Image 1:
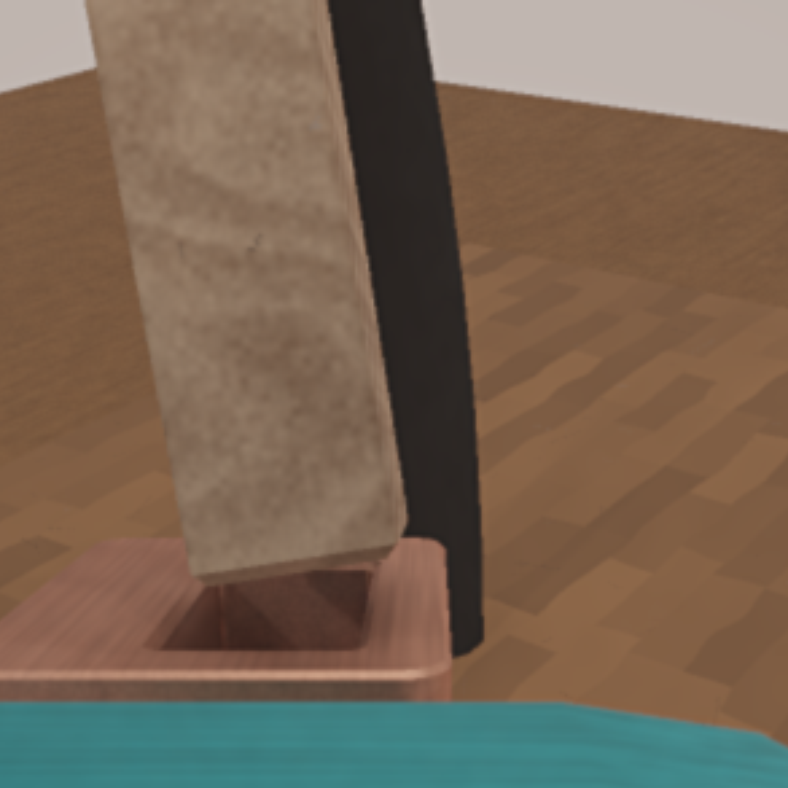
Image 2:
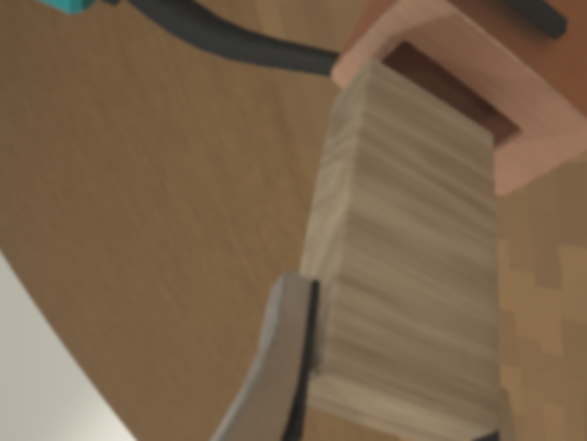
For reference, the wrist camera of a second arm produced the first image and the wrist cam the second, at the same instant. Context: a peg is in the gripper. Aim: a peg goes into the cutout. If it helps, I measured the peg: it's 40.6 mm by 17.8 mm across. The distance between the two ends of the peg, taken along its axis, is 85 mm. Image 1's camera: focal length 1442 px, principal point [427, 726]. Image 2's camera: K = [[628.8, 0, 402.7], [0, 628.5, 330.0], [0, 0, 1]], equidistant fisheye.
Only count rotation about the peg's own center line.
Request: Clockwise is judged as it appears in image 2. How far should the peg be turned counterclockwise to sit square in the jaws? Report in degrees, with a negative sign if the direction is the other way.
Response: -0.5
